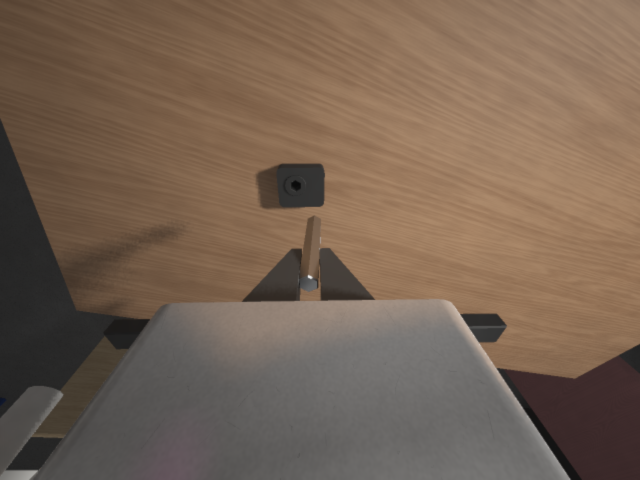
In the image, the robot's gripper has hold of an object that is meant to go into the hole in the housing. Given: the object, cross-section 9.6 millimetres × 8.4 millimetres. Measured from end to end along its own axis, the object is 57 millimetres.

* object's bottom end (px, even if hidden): [314, 221]
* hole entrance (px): [295, 186]
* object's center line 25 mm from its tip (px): [312, 243]
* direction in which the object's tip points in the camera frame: [0.02, -0.54, 0.84]
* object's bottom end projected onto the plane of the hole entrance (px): [312, 184]

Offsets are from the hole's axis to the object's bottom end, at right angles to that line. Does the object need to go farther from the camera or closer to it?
Farther from the camera, by 2.4 mm.

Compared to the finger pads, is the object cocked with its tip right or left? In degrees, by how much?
2.7° right

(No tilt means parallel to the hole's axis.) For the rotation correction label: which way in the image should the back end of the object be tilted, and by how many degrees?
Right, 4.5°

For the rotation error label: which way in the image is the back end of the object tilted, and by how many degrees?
Left, 4.5°

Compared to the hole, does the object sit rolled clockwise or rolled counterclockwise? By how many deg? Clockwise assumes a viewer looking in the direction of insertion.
0.3° counterclockwise

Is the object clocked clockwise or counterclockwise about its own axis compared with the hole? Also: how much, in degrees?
0.3° counterclockwise

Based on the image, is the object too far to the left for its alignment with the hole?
No

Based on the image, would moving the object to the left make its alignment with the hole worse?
No
